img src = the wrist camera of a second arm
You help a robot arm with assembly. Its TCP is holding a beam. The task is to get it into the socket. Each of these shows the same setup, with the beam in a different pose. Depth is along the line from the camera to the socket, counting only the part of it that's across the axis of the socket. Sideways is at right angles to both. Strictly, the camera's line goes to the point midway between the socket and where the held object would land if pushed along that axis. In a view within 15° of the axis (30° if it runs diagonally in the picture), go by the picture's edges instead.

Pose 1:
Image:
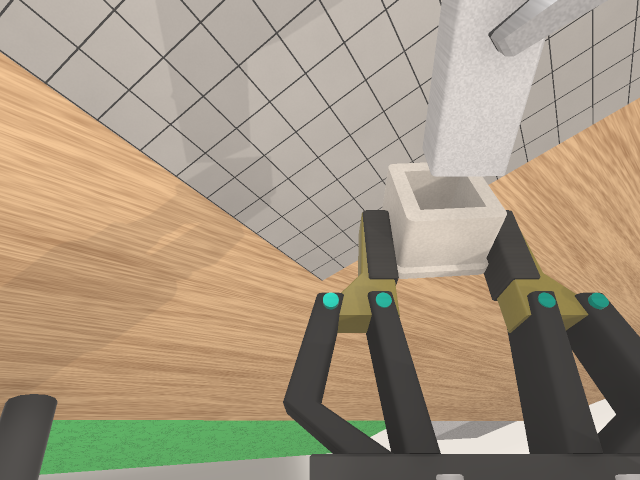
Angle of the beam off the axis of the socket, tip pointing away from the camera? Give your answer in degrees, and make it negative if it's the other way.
-5
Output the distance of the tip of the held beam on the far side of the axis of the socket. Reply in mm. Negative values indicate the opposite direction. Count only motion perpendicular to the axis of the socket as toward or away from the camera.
-1.7
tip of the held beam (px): (460, 160)
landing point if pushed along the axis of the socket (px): (450, 192)
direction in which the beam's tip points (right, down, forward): [0.06, 0.79, 0.61]

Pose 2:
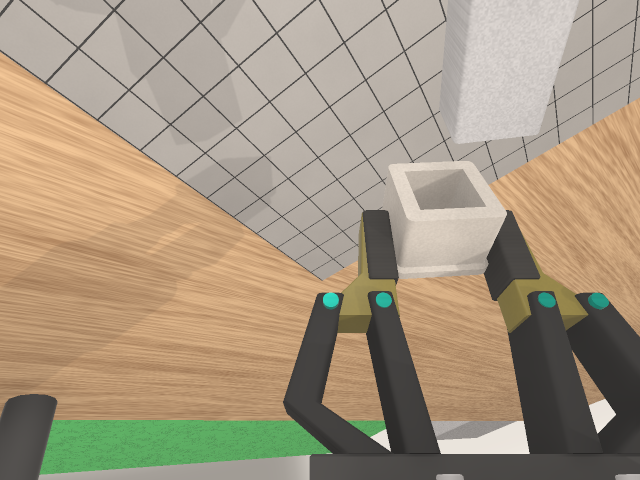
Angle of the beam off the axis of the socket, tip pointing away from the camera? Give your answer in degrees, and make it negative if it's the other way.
+4
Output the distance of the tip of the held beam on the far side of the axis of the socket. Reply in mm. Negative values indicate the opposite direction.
-4.5
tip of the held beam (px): (484, 119)
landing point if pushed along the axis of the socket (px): (457, 200)
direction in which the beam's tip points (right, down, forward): [0.16, 0.70, 0.70]

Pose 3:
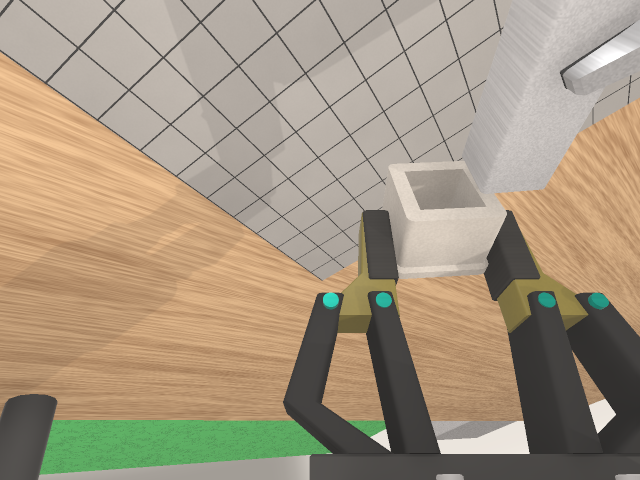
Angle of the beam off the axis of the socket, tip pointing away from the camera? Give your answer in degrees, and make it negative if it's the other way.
+6
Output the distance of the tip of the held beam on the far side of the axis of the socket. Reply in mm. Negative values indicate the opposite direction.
+10.5
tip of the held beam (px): (501, 170)
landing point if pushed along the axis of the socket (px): (495, 183)
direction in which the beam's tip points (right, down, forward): [0.05, 0.64, 0.77]
